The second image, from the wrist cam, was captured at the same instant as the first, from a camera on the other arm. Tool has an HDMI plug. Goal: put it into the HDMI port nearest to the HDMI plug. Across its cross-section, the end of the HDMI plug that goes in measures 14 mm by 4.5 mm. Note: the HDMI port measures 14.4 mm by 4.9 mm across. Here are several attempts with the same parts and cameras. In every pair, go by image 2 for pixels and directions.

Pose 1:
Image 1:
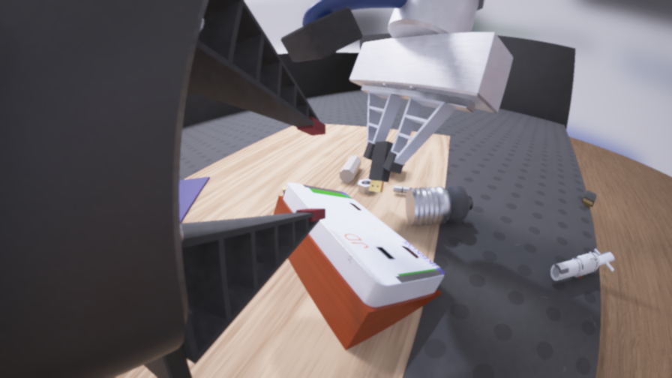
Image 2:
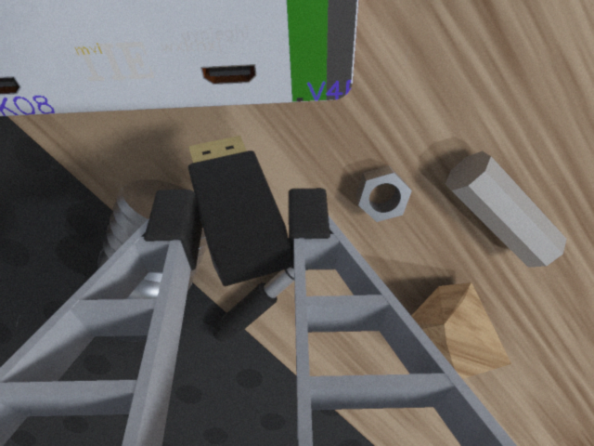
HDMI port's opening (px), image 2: [229, 74]
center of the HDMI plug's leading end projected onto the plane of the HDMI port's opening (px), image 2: [222, 109]

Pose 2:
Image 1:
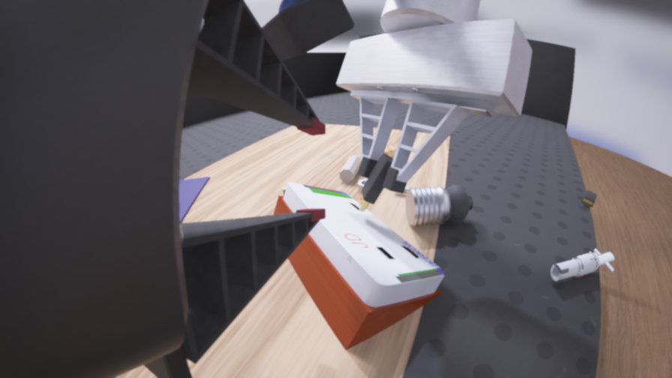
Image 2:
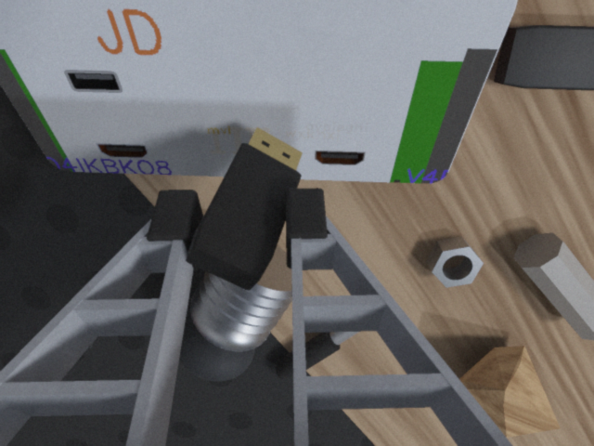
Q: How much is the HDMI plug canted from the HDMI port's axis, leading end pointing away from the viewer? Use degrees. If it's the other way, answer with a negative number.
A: -1
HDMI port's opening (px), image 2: [339, 158]
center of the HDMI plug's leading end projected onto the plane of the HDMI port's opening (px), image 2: [279, 127]

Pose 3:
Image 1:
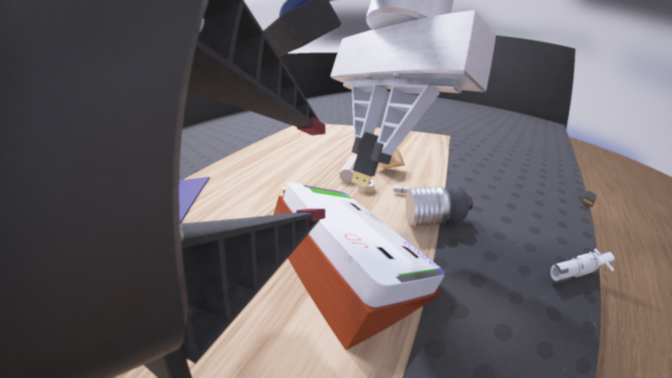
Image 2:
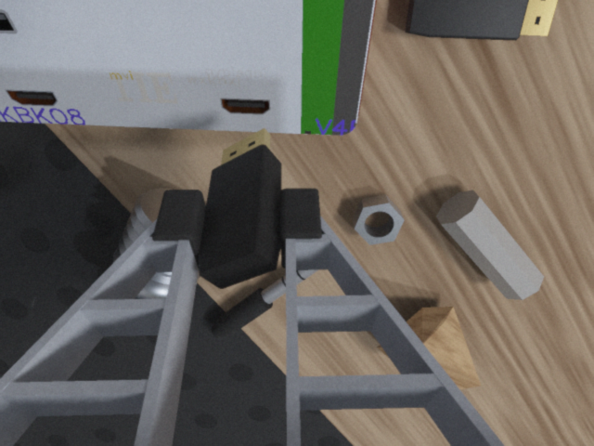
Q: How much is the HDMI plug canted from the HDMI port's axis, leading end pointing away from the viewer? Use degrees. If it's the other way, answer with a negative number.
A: 3
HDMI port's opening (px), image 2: [245, 106]
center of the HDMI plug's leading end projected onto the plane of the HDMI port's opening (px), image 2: [256, 103]
